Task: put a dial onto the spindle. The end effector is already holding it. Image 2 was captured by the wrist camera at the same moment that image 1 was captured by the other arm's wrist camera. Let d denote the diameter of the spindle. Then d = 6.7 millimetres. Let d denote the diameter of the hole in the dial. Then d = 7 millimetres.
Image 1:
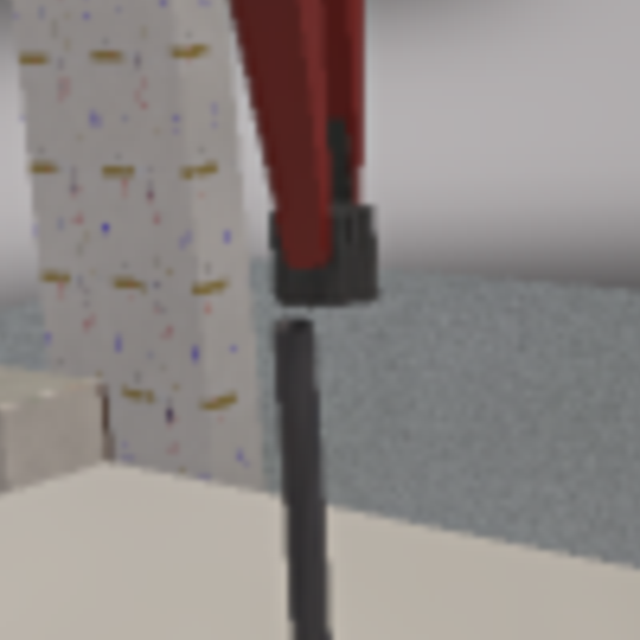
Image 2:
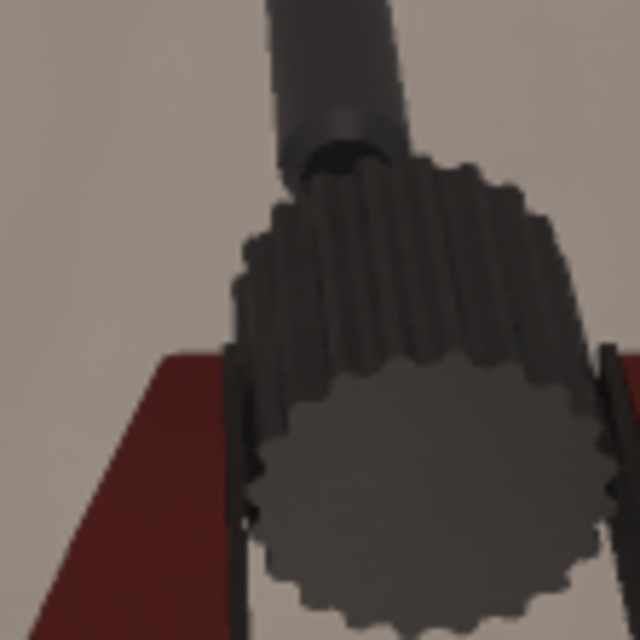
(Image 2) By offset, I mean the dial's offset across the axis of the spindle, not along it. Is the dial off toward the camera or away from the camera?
away from the camera
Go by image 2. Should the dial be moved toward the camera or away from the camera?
toward the camera
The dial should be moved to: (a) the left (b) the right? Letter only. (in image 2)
a
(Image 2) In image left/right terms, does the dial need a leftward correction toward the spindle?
Yes
